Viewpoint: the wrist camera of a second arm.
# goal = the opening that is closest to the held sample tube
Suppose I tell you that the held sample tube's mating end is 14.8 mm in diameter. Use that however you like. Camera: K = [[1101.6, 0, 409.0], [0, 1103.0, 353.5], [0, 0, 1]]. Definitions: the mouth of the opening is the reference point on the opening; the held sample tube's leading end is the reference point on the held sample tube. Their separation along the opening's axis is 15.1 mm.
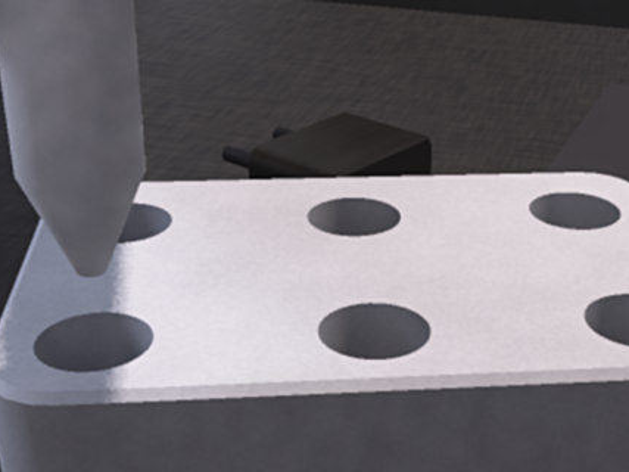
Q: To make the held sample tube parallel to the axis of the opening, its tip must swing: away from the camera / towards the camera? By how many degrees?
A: 2° towards
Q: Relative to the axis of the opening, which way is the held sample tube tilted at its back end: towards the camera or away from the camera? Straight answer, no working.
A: towards
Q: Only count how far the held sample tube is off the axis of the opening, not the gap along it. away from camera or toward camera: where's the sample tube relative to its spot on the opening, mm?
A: toward camera, 8.8 mm
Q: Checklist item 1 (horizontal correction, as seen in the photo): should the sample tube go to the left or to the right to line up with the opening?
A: Left
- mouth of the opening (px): [94, 340]
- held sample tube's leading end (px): [91, 270]
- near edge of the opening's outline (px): [98, 371]
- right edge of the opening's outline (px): [153, 333]
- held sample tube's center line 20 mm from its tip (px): [75, 115]
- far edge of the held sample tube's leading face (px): [90, 263]
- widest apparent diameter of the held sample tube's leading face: 31 px
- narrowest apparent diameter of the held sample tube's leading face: 14 px
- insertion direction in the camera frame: [-0.02, 0.85, 0.52]
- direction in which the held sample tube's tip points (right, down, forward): [-0.06, 0.84, 0.54]
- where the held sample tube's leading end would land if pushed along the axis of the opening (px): [106, 373]
